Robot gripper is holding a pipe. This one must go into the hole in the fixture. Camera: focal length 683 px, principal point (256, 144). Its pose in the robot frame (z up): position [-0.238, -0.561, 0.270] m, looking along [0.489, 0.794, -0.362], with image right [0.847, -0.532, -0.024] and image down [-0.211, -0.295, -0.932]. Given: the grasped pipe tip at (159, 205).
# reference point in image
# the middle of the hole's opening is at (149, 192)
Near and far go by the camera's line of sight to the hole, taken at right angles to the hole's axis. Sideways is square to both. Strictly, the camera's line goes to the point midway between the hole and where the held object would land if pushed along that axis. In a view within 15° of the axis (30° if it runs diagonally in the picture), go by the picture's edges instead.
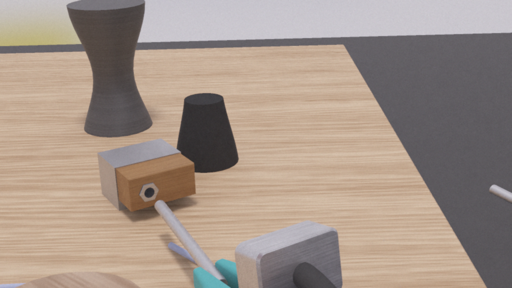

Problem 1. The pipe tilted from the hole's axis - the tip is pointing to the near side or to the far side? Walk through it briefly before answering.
Tip at (159, 205)
50 mm back along its center line: (180, 231)
If it were straight, that would be at (187, 229)
The difference has a component of 4.6 px to the near side
At about 1.08 px/mm, that's 4.6 / 1.08 = 4.3 mm
Its rear end leans asin(4.3 / 50) = 5° that way, so its tip points to the far side
Answer: far side
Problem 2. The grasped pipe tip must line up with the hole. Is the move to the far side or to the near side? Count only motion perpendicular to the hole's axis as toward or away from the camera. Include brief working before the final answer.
Tip at (159, 205), hole at (149, 192)
Gap along the axis ≈ 30.4 mm
Pushed straight in, it lands at (144, 192)
Its miss has a component of 4.0 px to the near side
Scale that way ≈ 1.01 px/mm
Offset = 4.0 / 1.01 = 4.0 mm
Answer: far side
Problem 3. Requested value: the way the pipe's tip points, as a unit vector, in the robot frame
[0.13, 0.99, -0.01]
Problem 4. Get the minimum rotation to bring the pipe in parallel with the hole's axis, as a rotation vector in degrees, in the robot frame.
[0, 0, 7]
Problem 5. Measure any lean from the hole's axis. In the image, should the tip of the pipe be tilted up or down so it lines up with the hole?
down
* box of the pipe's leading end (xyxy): [154, 200, 165, 210]
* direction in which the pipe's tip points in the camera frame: [-0.42, -0.31, 0.85]
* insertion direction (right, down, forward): [-0.53, -0.30, 0.79]
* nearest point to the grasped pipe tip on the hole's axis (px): (164, 205)
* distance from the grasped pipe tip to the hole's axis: 4.6 mm
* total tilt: 7 deg
